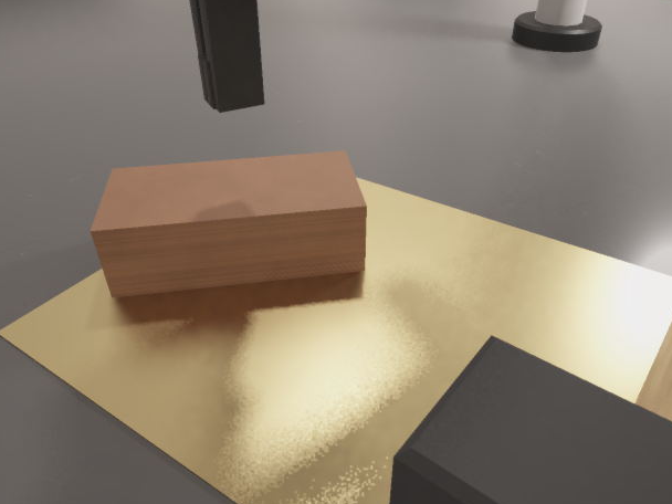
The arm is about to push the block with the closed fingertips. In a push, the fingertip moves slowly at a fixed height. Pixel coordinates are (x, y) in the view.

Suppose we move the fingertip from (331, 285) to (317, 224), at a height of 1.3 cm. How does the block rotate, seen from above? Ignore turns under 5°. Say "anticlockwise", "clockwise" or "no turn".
anticlockwise
